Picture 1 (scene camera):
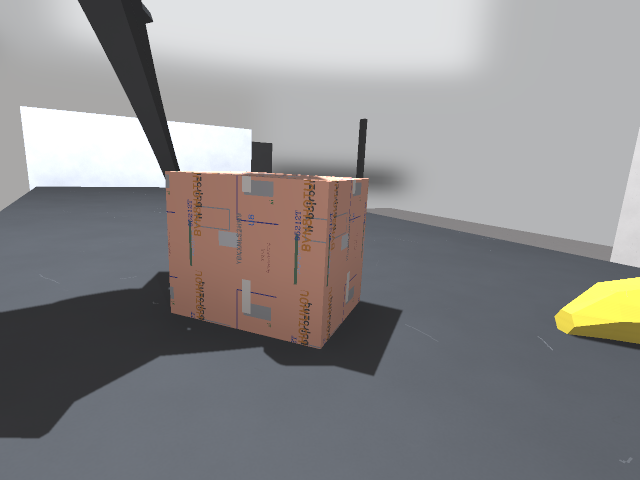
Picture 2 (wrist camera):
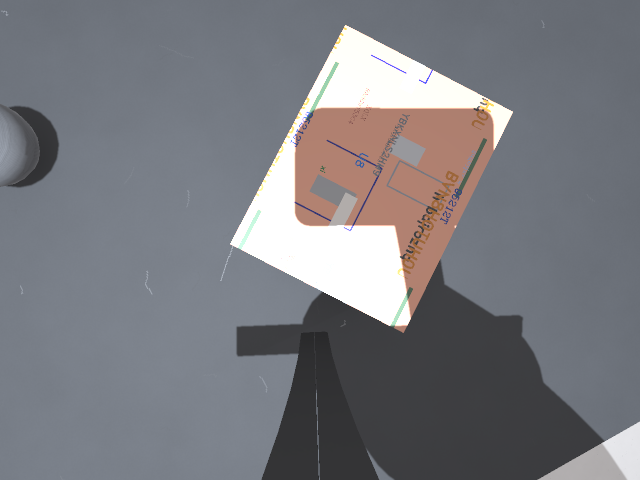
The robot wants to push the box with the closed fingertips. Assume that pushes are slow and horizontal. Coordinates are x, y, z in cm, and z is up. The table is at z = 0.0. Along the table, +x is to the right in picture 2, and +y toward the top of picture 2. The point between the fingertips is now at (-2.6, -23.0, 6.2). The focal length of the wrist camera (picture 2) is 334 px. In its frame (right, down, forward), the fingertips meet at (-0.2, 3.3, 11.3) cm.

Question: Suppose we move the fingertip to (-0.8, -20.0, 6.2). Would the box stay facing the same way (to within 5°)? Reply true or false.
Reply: false

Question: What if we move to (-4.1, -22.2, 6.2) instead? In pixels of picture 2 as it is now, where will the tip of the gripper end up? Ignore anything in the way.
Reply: (270, 312)
